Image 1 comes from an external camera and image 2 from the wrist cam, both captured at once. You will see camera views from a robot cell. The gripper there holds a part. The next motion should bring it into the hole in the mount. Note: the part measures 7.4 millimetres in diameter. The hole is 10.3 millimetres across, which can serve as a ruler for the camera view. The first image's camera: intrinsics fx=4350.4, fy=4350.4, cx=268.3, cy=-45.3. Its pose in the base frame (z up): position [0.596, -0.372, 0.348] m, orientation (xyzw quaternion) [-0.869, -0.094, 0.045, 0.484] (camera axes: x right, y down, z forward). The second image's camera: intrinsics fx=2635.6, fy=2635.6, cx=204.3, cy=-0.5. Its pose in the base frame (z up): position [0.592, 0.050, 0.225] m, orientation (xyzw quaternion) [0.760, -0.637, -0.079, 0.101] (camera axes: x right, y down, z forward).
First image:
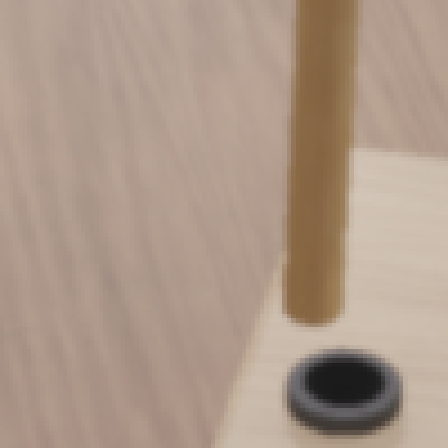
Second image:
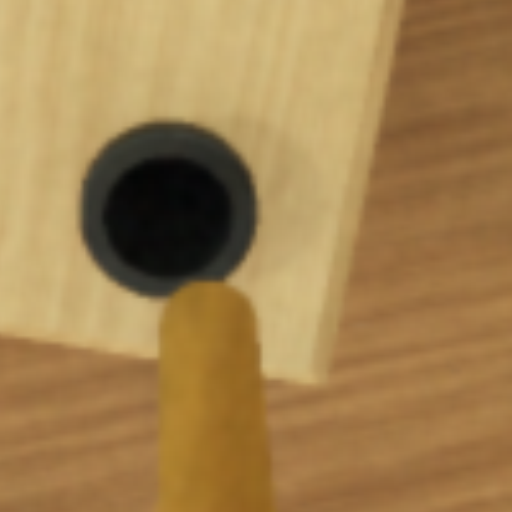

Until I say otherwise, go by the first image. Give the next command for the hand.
Move the part 4 mm right and 3 mm away from the camera. Then slide it straight in.
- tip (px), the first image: (312, 307)
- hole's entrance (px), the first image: (344, 381)
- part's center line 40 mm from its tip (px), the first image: (326, 23)
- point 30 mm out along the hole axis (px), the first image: (350, 176)
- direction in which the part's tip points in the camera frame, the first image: [-0.03, 0.85, 0.53]
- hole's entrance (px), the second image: (168, 217)
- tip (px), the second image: (208, 327)
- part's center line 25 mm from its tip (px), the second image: (214, 463)
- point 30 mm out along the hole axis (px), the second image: (166, 365)
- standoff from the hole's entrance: 13 mm
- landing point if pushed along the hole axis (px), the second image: (207, 265)
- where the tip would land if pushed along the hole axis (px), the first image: (310, 396)
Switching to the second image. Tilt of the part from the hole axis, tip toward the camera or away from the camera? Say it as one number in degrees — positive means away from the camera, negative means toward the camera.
+1
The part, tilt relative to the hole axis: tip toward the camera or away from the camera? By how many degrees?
away, 1 degree
